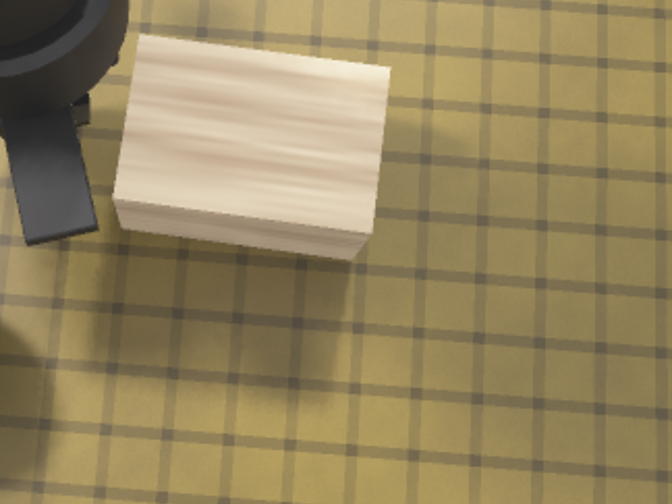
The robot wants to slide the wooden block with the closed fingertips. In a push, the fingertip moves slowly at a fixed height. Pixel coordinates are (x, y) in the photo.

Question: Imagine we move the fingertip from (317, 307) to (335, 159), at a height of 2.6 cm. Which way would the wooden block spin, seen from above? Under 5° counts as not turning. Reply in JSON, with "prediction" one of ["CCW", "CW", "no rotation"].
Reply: {"prediction": "CCW"}
